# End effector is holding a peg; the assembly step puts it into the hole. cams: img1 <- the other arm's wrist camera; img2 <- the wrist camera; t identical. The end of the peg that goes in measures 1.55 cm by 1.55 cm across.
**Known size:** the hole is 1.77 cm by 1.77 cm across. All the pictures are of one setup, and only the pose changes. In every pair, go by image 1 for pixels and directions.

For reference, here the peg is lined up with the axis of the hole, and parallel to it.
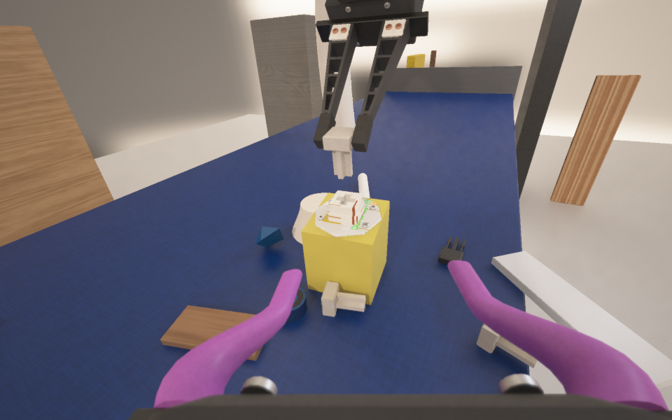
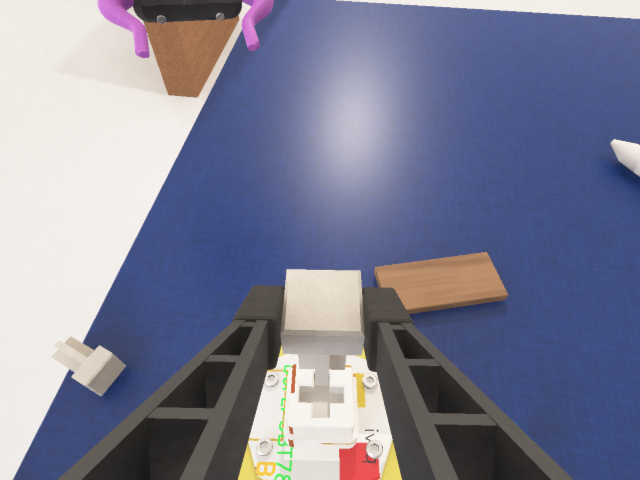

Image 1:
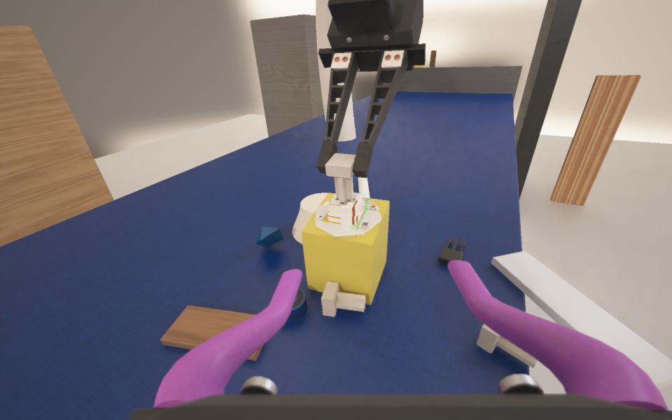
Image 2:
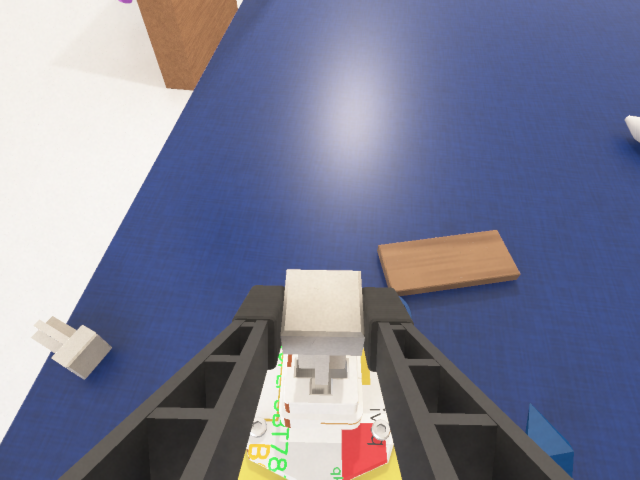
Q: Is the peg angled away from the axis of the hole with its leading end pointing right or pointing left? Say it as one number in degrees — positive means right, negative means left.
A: 0

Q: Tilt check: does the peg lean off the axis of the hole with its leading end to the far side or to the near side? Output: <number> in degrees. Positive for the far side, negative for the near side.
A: 0

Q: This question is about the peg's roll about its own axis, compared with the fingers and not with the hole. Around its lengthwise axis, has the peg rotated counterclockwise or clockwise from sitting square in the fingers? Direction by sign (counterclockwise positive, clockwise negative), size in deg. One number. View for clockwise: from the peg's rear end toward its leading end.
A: 0

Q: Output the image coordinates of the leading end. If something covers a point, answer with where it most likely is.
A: (344, 197)

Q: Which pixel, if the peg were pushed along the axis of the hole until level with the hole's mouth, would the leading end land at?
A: (345, 199)
